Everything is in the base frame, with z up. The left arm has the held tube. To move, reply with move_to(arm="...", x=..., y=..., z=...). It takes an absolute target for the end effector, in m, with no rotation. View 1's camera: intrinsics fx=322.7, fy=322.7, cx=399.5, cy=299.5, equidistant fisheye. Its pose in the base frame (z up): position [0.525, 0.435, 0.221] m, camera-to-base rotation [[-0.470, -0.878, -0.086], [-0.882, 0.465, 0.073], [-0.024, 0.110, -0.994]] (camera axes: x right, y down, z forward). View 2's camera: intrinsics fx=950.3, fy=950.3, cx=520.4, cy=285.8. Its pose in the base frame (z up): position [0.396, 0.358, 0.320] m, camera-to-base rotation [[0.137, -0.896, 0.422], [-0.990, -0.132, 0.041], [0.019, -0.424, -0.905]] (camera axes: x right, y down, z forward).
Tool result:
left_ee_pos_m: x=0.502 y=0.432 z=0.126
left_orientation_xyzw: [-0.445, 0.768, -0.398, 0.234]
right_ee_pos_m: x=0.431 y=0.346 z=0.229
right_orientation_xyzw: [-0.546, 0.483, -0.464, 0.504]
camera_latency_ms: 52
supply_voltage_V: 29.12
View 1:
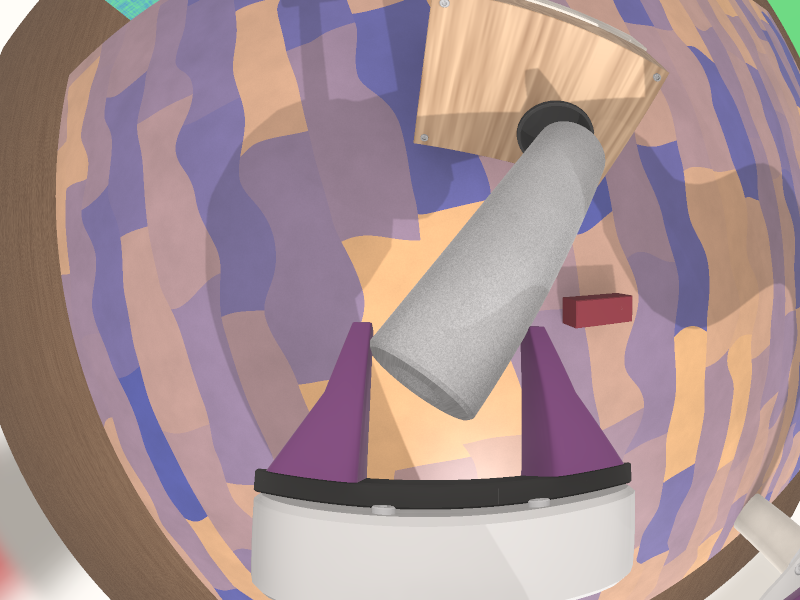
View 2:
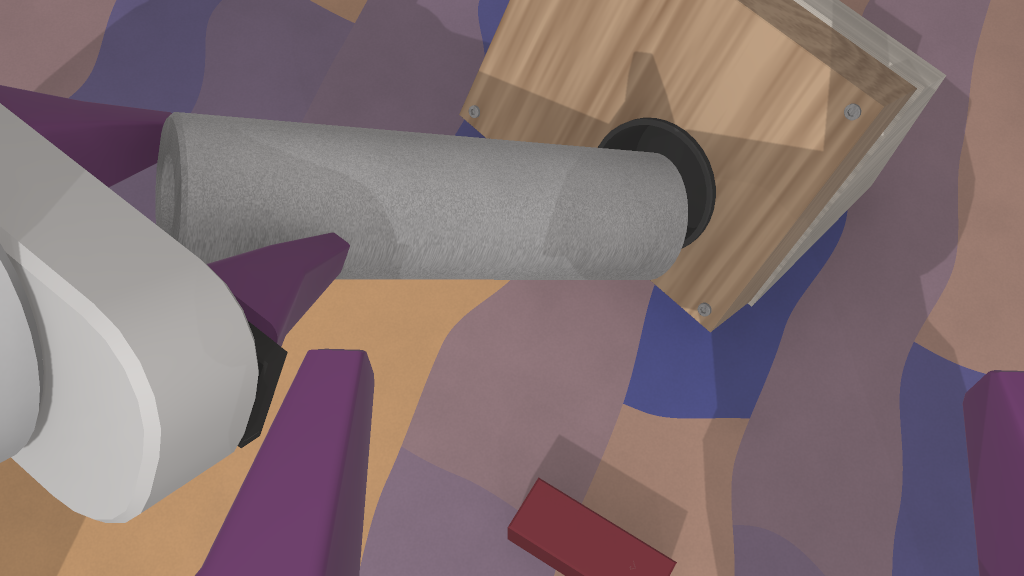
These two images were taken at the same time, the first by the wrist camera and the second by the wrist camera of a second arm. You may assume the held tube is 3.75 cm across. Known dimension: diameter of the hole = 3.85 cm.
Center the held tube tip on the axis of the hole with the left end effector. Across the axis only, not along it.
move_to(arm="left", x=0.507, y=0.437, z=0.128)

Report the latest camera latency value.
52 ms
